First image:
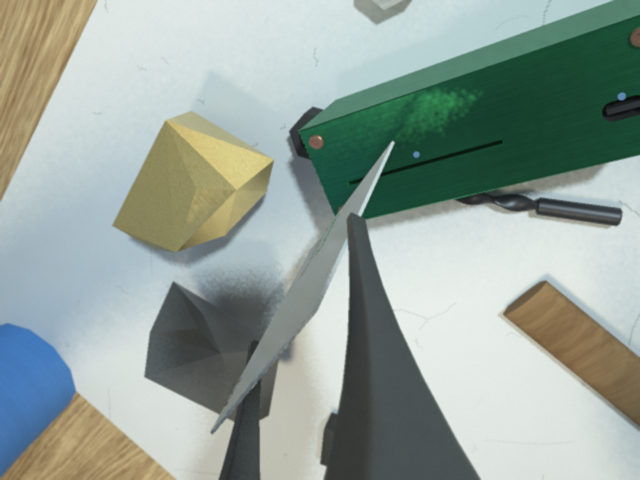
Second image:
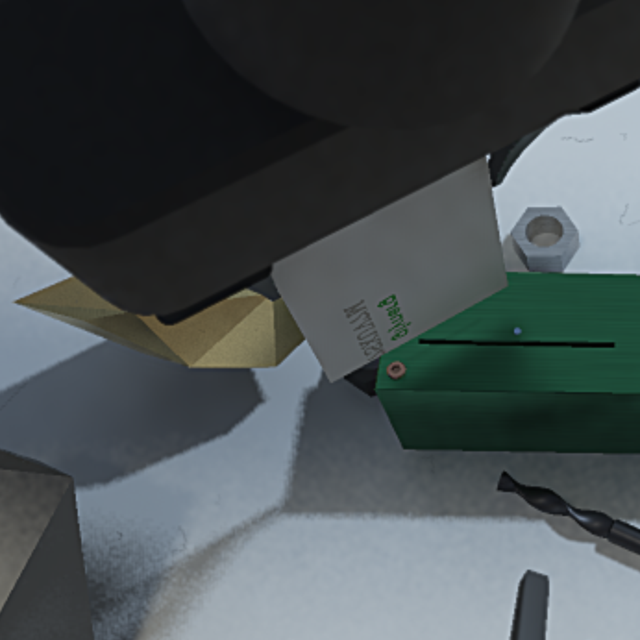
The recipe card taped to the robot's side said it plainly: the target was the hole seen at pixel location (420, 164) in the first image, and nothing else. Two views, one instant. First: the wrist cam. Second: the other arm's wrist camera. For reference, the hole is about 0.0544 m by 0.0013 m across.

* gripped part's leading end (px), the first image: (349, 200)
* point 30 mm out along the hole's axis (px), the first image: (399, 201)
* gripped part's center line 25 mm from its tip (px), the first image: (329, 238)
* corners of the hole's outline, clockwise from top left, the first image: (350, 181), (498, 140), (499, 144), (351, 185)
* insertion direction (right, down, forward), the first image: [0.35, -0.47, 0.81]
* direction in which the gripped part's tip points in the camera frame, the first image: [0.29, -0.52, 0.80]
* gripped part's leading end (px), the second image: (420, 332)
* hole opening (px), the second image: (516, 343)
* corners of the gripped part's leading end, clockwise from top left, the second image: (334, 378), (502, 286), (503, 288), (335, 380)
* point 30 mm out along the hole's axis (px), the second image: (504, 287)
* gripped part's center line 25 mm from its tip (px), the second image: (406, 290)
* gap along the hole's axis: 10.0 mm
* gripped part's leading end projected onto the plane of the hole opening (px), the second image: (427, 350)
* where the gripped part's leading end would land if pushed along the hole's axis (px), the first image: (357, 189)

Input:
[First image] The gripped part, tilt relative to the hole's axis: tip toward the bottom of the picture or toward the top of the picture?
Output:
up

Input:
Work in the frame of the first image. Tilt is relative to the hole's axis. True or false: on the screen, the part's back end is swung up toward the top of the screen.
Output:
False

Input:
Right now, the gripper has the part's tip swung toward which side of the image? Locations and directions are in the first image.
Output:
Left

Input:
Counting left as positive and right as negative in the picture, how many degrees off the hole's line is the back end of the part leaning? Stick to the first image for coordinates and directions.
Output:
-4°

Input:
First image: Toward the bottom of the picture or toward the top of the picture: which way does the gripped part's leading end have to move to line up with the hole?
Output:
up

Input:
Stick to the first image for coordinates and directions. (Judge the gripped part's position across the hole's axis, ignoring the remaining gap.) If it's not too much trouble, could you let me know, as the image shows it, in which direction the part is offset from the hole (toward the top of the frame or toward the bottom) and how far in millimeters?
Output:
Toward the bottom of the frame, 12.5 mm

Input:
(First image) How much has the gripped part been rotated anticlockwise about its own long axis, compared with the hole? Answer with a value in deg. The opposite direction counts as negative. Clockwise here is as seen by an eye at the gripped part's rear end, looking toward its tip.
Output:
35
